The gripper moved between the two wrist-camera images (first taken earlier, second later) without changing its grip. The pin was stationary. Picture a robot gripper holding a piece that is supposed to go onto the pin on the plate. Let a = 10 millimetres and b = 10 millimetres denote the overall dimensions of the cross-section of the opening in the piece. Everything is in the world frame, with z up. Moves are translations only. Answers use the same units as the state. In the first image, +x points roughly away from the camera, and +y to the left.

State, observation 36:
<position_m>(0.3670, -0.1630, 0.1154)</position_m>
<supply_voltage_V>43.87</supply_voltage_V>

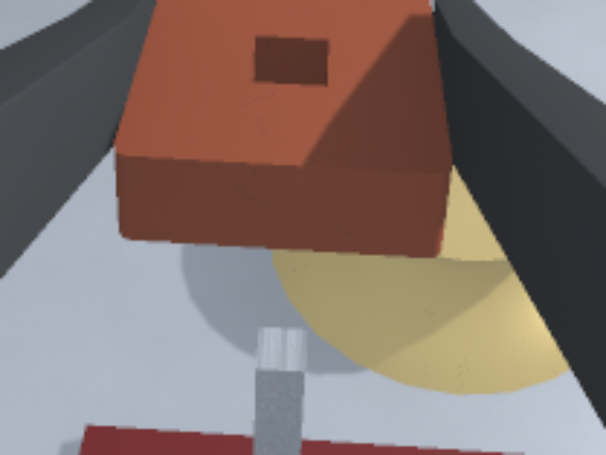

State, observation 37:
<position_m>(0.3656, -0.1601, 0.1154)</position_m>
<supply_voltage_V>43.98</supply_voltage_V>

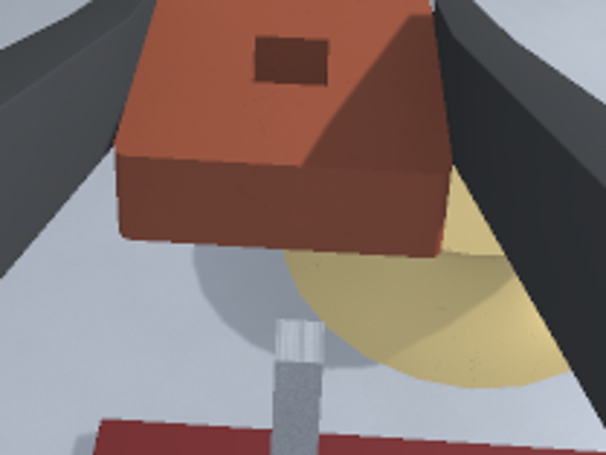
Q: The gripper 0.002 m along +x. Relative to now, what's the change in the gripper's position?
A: (0.0020, 0.0000, 0.0000)
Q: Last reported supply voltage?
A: 43.98 V
